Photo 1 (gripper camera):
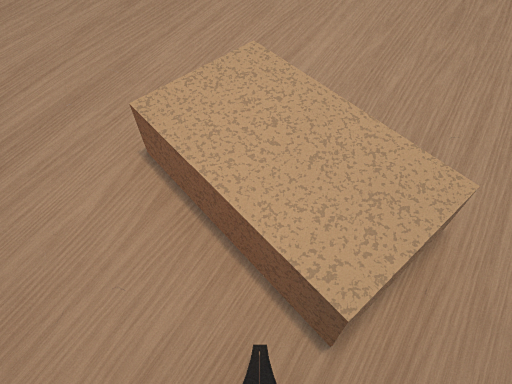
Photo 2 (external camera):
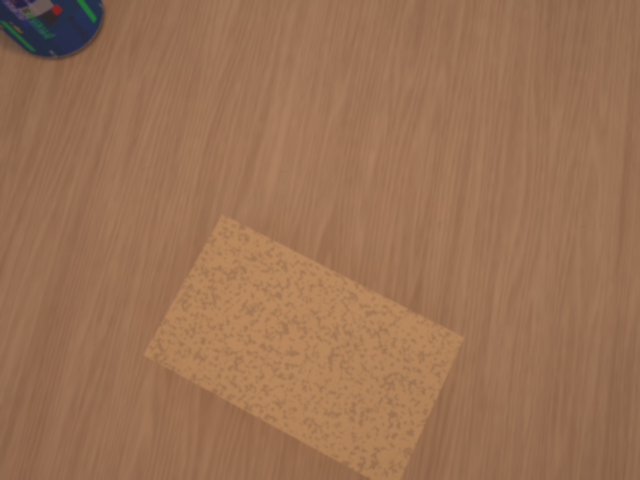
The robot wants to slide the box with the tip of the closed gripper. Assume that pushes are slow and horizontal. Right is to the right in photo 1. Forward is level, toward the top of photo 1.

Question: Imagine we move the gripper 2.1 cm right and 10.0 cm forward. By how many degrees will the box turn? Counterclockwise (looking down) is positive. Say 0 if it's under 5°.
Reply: 14

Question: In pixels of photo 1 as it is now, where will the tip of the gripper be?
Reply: (294, 181)

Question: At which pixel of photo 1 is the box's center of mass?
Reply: (285, 166)
